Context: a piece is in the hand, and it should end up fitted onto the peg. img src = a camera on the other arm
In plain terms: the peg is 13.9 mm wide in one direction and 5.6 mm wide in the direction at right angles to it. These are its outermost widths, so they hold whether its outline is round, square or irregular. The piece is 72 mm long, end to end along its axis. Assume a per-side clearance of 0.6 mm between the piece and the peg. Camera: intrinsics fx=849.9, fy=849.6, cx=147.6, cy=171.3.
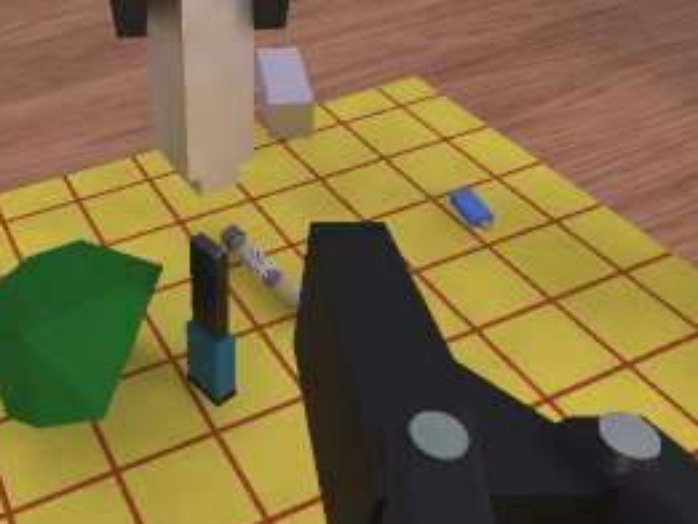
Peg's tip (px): (208, 241)
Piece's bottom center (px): (202, 173)
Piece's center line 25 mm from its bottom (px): (200, 106)
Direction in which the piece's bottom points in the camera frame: [0.06, 0.81, 0.58]
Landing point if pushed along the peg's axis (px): (204, 239)
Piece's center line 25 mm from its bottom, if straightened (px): (200, 106)
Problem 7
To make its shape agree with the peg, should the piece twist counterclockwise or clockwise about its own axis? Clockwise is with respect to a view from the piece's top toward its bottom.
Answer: Counterclockwise
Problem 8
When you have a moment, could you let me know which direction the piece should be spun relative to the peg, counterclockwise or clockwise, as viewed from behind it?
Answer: Counterclockwise
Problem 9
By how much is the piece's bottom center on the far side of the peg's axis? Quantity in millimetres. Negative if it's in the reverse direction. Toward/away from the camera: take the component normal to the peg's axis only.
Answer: 2
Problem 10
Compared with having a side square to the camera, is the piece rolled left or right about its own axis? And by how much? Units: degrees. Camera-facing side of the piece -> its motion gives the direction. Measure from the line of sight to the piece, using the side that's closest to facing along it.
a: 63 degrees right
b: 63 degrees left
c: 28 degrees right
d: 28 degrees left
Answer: c
